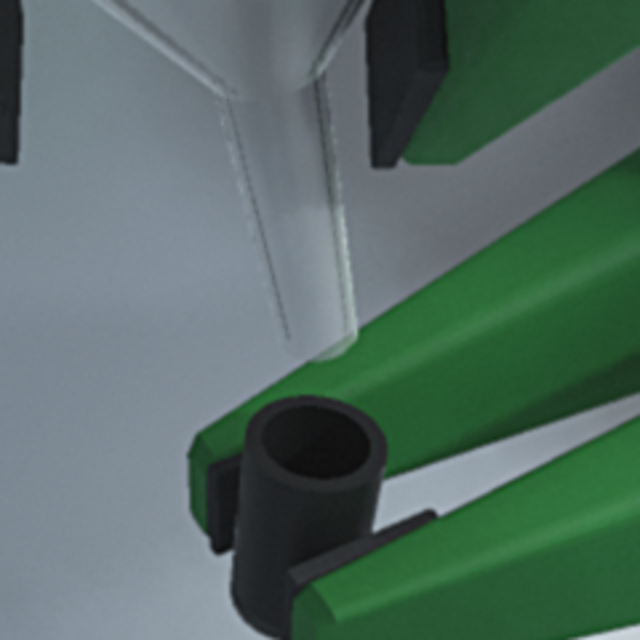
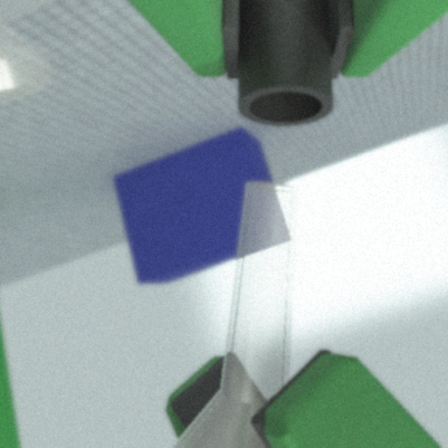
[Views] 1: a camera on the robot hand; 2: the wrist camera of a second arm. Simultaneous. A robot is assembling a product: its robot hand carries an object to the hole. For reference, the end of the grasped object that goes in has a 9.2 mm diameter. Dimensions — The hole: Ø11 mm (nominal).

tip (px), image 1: (318, 335)
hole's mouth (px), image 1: (316, 441)
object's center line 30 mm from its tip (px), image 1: (265, 54)
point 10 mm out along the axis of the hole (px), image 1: (327, 363)
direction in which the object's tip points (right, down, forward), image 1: [0.23, 0.76, 0.60]
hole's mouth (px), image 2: (285, 107)
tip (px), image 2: (272, 184)
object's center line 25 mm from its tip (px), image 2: (256, 367)
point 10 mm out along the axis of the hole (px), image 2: (286, 171)
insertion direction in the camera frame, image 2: [0.00, -0.93, 0.37]
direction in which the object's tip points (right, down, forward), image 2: [0.09, -0.99, 0.13]
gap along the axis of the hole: 12.0 mm
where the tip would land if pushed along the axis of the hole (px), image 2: (271, 107)
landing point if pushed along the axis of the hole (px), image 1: (304, 428)
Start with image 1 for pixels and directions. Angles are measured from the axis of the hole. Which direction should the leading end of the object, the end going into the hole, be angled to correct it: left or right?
left
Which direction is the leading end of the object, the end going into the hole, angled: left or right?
right
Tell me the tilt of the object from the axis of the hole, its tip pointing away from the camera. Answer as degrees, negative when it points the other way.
4
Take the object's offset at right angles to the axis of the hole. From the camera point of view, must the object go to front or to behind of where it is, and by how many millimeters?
To front, 1.6 mm
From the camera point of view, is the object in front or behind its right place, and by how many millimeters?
Behind, 1.6 mm
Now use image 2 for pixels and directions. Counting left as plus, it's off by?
2.1 mm
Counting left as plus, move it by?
-2.1 mm
